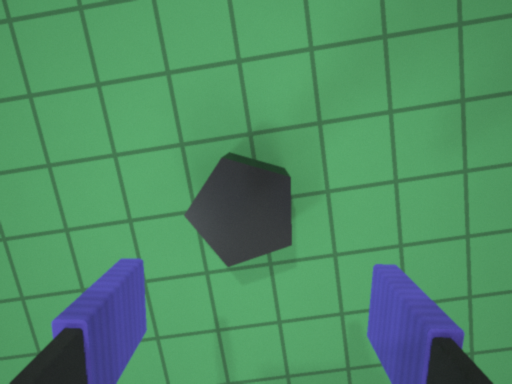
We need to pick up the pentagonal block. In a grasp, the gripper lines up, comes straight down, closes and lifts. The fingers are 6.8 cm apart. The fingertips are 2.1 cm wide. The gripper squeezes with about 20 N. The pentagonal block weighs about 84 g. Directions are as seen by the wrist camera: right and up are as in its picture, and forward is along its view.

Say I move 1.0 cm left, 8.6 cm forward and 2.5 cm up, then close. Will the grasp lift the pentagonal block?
Yes.

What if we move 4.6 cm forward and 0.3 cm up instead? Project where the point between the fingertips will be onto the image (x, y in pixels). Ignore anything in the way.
(256, 257)

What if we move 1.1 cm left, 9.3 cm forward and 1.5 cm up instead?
(238, 221)

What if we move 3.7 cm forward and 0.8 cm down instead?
(256, 287)

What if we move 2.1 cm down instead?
(257, 369)

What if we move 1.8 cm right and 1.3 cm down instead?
(316, 341)

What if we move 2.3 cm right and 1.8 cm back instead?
(351, 323)

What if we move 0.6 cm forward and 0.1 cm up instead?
(257, 289)

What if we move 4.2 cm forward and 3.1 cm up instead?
(256, 194)
